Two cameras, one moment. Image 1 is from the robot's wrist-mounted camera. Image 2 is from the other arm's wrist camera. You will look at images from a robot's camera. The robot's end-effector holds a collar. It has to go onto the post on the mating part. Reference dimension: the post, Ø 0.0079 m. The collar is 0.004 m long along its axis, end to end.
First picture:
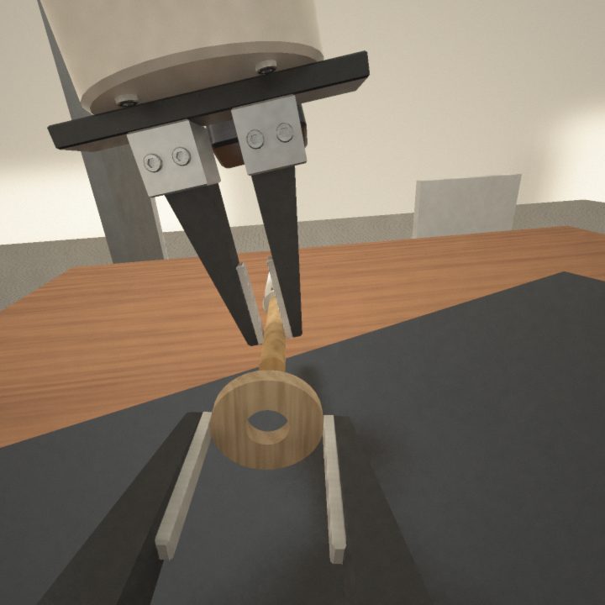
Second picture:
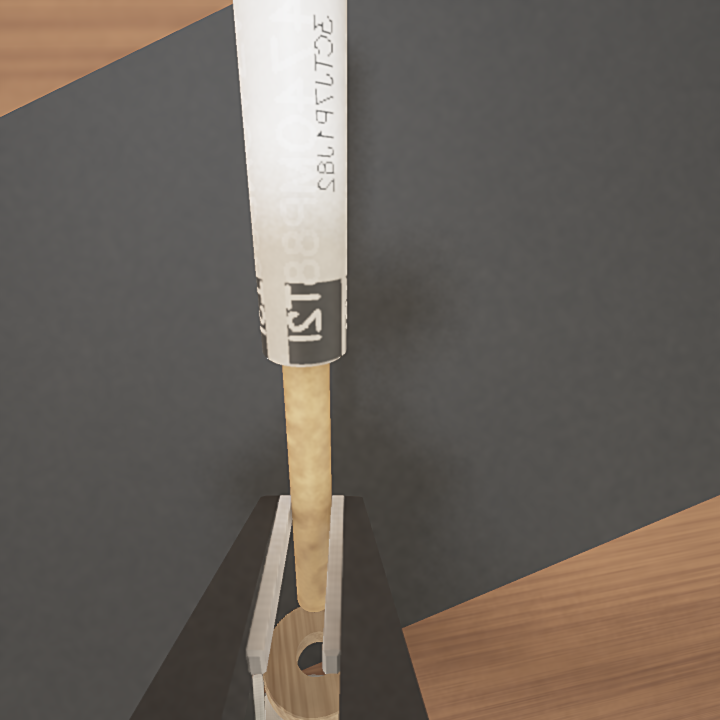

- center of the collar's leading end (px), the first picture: [268, 415]
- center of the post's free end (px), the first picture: [272, 368]
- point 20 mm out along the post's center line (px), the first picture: [268, 410]
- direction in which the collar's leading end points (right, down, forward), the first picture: [-0.05, -0.38, 0.92]
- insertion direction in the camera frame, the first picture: [-0.04, -0.33, 0.94]
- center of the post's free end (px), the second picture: [315, 595]
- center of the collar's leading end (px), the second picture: [317, 653]
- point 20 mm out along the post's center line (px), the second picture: [317, 654]
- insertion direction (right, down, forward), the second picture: [0.01, -0.92, -0.38]
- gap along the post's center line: 20.7 mm
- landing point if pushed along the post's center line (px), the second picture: [314, 592]
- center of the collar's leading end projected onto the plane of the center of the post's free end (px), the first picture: [272, 370]
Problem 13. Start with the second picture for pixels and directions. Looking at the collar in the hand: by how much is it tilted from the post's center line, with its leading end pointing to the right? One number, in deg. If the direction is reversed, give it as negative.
-1
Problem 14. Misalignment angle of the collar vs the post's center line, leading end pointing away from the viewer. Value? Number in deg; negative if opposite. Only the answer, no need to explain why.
-3
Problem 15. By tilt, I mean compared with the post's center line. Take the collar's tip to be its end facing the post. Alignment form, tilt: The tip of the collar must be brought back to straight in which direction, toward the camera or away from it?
The tip must be brought back 3° away from the camera.
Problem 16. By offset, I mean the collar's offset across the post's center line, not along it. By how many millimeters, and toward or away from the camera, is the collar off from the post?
0.7 mm away from the camera.
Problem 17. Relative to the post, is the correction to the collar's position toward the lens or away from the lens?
Toward the lens
